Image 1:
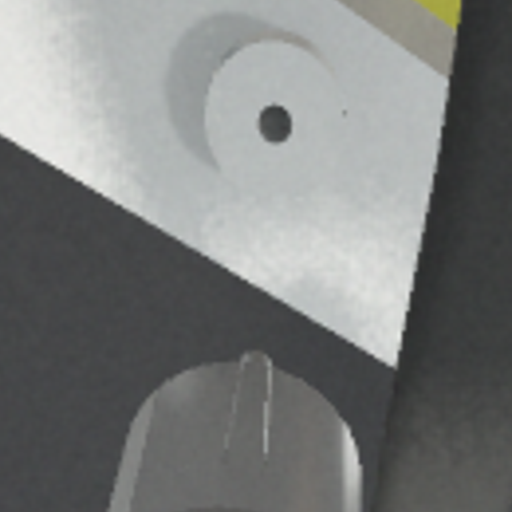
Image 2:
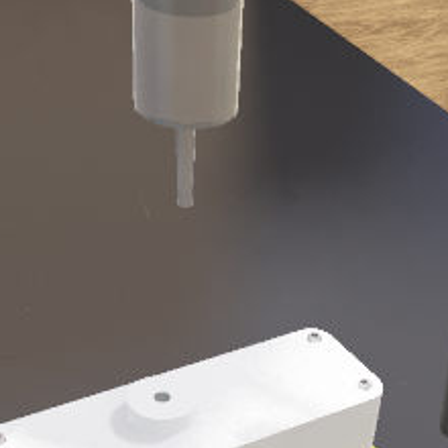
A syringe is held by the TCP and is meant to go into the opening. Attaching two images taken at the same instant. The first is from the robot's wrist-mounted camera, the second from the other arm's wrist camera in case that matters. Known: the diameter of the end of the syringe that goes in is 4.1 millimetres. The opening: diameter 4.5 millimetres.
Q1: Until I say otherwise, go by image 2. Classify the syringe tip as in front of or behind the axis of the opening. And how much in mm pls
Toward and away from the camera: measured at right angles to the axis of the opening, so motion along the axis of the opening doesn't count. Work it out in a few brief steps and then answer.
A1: Image 2: tip at (184, 204), opening at (162, 397)
Image 1: tip at (256, 366), opening at (275, 124)
Let g be the gap along the axis, d the offset away from image 2's camera, and s the offset to the right in image 2
s ≈ 4.9 mm
In image 2 it looks 42.5 mm out along the axis: 0.78 g + 0.62 d - 0.01 s = 42.5
In image 1 it looks 21.1 mm out along the axis: 0.28 g - 0.63 d + 0.73 s = 21.1
Solving: g = 56.6 mm, d = -2.6 mm
=> 2.6 mm in front
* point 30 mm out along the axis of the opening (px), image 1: (265, 209)
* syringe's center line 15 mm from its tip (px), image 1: (247, 438)
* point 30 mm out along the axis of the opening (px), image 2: (162, 299)
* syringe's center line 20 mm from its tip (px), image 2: (185, 116)
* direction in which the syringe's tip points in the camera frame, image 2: [-0.07, 0.72, 0.69]
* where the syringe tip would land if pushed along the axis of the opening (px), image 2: (181, 404)
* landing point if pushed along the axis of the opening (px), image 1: (276, 173)
